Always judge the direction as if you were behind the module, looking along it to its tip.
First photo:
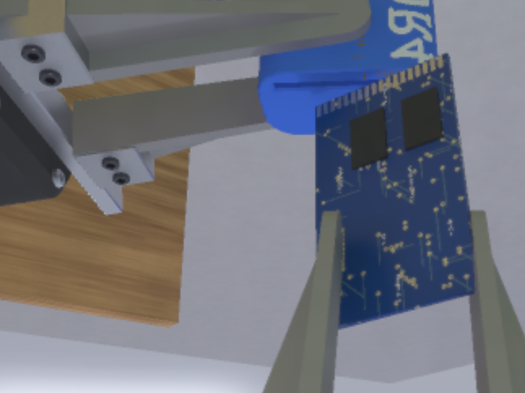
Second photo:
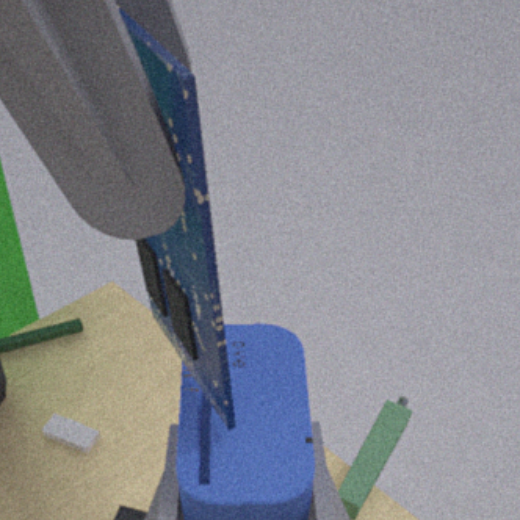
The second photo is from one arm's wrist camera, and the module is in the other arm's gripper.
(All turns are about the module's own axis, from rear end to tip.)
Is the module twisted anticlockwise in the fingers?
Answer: yes

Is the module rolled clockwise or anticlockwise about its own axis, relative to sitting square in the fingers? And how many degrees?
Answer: anticlockwise, 27°

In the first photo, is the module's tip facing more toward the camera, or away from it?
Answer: away

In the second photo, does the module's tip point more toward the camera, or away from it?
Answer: away
